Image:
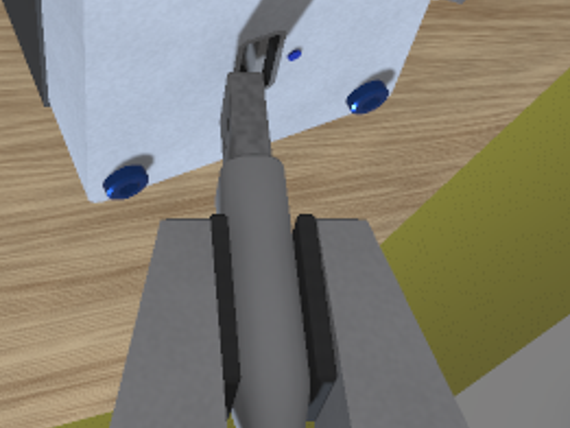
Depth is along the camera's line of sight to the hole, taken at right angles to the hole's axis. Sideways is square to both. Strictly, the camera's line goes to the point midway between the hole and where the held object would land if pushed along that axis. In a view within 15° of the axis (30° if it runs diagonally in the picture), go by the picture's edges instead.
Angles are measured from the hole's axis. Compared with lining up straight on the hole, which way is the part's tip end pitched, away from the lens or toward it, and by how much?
Away from the lens, 9°
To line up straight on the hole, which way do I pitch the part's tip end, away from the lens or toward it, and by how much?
Toward the lens, 9°
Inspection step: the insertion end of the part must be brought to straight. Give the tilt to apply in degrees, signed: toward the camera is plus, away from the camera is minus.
9°
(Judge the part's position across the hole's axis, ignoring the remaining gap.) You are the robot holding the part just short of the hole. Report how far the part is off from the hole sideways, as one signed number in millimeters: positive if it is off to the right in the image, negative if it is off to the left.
-3.8 mm
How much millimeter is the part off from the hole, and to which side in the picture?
3.8 mm to the left
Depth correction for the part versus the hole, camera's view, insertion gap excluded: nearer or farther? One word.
farther
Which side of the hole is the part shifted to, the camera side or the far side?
The camera side, 1.5 mm.
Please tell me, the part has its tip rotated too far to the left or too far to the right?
Too far to the right.
